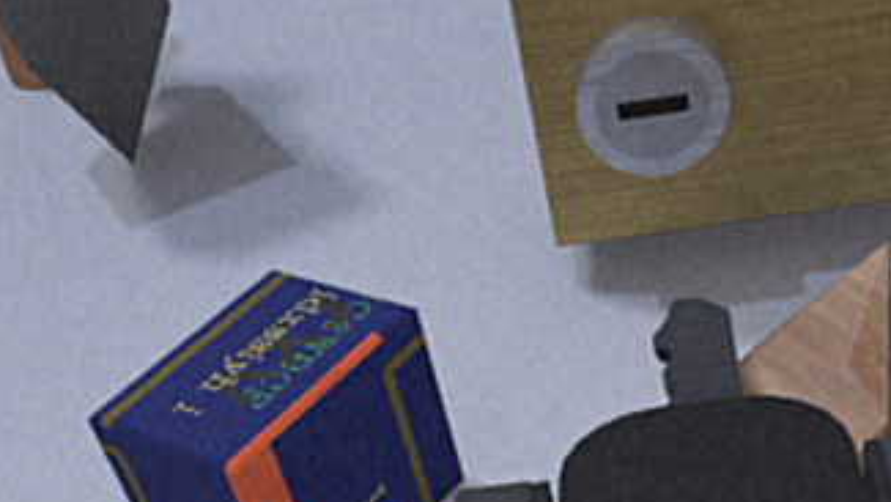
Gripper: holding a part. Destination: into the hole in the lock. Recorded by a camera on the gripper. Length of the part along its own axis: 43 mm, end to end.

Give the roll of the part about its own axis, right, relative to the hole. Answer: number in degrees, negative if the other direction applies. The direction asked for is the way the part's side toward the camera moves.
0
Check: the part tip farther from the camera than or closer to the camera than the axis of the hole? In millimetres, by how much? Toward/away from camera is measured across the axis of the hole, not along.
0 mm
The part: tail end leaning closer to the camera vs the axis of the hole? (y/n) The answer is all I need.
yes
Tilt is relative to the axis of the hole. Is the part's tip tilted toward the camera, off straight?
No.
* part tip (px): (685, 306)
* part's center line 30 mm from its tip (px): (709, 496)
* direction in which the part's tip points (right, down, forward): [-0.01, -0.65, 0.76]
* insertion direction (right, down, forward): [-0.02, -0.69, 0.73]
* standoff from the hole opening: 44 mm
